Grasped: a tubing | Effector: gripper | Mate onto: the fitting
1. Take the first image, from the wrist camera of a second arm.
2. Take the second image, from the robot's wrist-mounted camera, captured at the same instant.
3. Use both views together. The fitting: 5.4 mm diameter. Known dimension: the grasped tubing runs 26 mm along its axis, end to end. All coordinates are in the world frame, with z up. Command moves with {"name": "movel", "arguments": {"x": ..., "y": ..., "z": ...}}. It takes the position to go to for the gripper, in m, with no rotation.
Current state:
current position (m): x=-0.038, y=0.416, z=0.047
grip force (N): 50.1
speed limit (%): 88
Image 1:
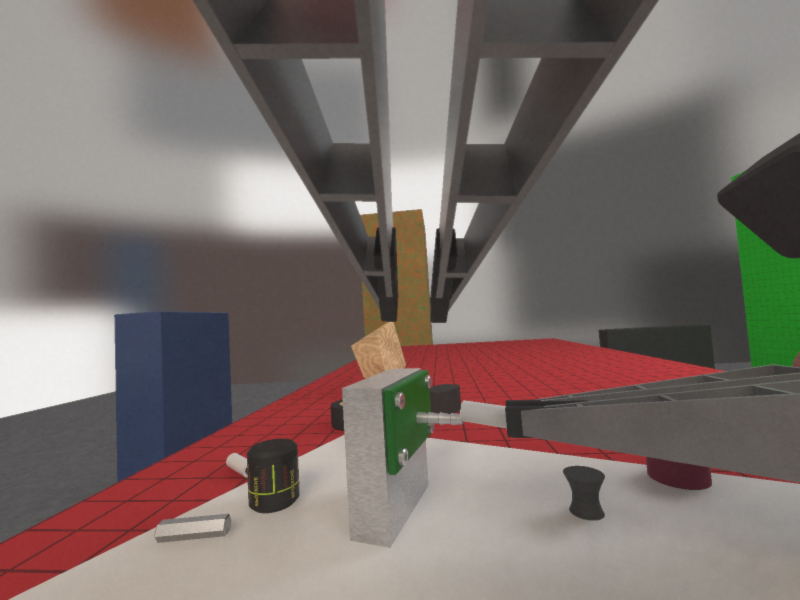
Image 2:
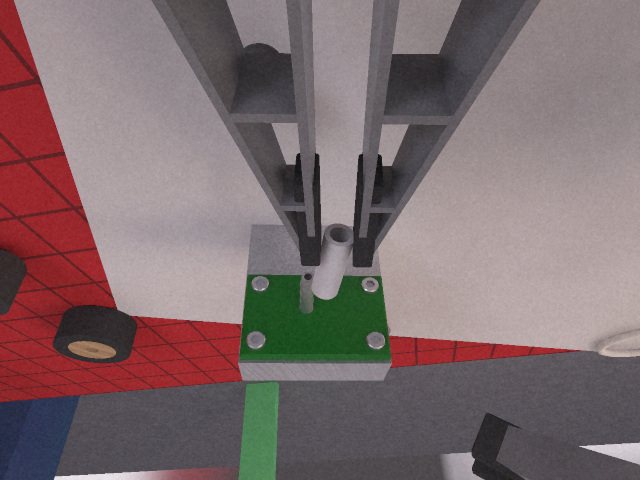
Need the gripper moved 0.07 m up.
{"name": "movel", "arguments": {"x": -0.038, "y": 0.416, "z": 0.117}}
